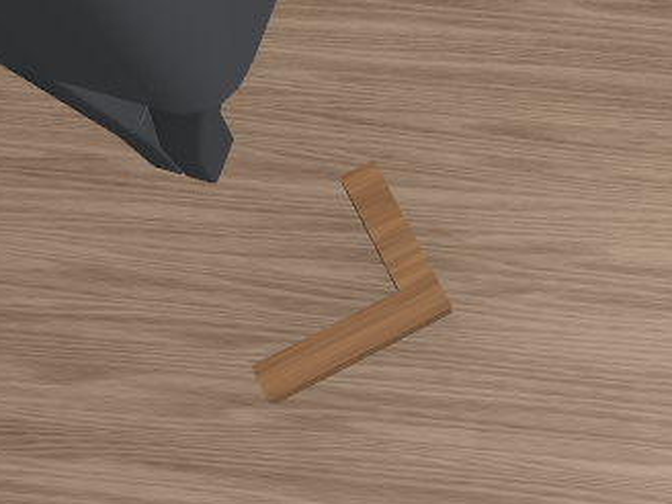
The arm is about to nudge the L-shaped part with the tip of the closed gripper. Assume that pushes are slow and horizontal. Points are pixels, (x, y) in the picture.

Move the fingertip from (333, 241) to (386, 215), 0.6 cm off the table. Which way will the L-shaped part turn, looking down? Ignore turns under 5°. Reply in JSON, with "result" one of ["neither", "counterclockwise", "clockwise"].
{"result": "clockwise"}
